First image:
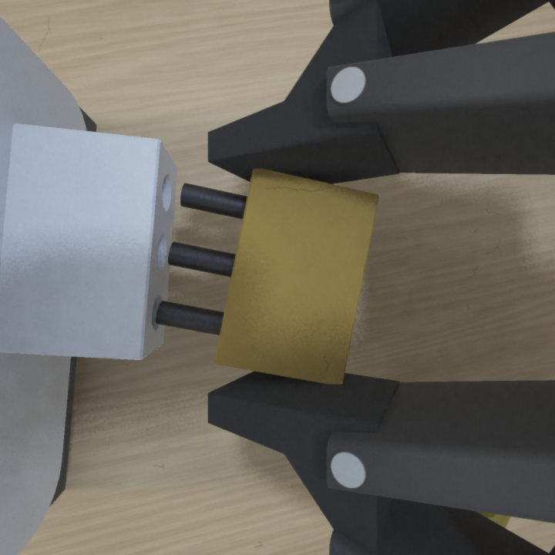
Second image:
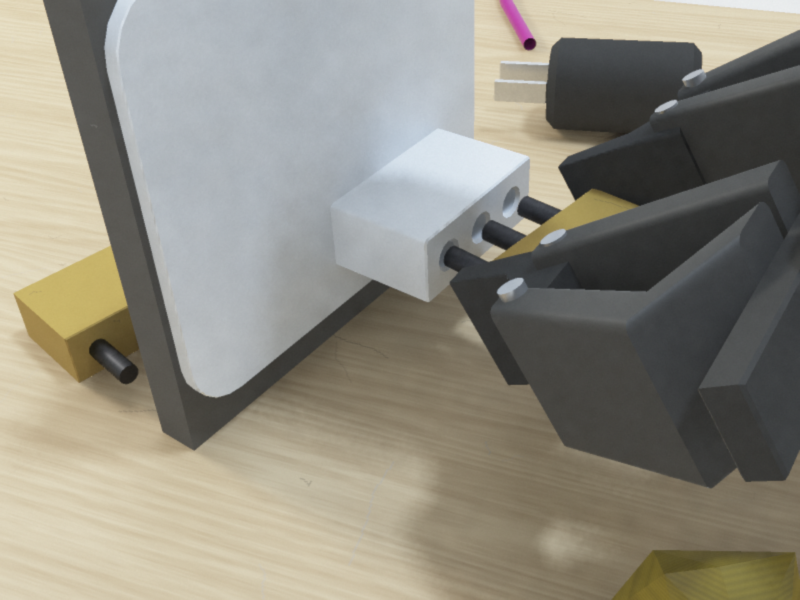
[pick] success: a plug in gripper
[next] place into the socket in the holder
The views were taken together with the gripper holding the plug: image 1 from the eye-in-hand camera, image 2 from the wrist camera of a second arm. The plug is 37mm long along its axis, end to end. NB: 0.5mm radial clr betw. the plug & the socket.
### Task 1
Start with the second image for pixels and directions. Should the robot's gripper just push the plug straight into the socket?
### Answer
No. Swing the plug's back end 4° toward the top of the picture and 6° to the far side, pivoting on its leading end. Then push it straight in.
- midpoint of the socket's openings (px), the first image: (162, 252)
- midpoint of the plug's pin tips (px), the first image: (171, 253)
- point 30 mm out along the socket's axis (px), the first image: (310, 264)
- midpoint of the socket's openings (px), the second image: (481, 227)
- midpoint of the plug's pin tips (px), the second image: (488, 230)
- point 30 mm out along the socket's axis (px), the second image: (608, 273)
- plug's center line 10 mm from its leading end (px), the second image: (526, 247)
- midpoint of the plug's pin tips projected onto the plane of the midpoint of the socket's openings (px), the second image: (481, 227)
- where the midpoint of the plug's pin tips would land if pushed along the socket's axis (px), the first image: (162, 252)
